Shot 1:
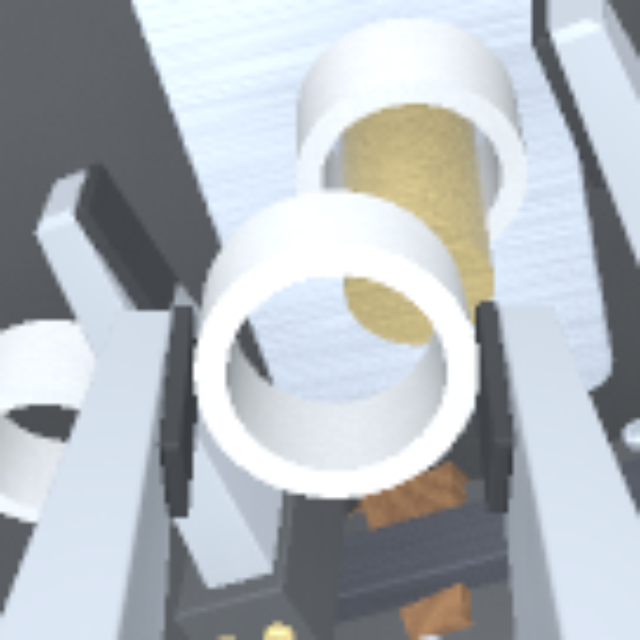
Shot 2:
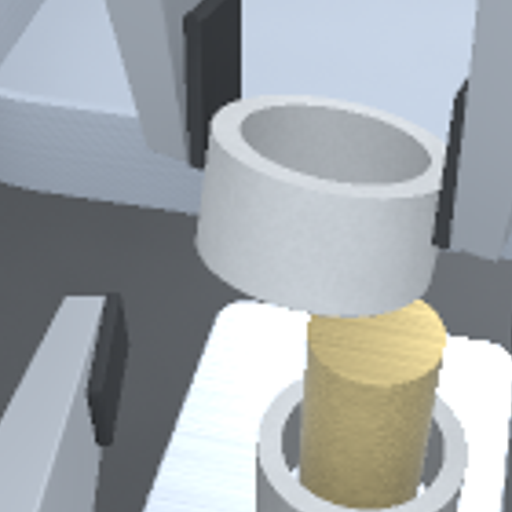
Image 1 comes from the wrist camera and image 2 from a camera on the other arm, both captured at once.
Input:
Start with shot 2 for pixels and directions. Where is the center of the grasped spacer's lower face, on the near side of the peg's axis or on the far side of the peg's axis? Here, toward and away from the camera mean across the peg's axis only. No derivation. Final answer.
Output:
far side

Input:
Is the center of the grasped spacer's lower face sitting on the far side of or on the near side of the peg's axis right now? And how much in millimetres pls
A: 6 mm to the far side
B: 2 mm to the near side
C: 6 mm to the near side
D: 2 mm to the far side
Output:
A

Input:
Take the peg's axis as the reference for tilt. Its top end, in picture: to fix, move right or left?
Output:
left

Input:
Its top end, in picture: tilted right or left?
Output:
right

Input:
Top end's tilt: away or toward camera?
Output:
away

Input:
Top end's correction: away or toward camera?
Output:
toward

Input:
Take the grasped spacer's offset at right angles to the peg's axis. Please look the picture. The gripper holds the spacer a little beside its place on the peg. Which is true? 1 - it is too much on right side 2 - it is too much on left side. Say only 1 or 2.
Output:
2

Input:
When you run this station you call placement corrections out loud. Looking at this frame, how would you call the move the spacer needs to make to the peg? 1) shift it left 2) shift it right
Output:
2

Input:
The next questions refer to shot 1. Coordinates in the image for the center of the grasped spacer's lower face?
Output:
(333,313)

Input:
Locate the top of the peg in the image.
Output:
(419,288)

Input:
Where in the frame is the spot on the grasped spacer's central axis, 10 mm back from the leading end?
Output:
(335,353)

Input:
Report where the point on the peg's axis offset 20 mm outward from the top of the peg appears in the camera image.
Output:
(428,405)

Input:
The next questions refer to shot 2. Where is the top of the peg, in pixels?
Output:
(376,333)

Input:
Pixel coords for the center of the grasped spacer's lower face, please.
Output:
(314,255)

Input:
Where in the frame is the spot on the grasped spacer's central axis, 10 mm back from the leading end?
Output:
(328,183)

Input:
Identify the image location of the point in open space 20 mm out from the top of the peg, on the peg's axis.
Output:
(391,210)

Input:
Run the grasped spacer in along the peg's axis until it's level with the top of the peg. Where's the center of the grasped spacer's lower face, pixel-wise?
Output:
(311,297)

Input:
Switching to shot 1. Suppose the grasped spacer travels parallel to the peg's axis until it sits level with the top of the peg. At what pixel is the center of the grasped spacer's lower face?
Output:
(333,274)
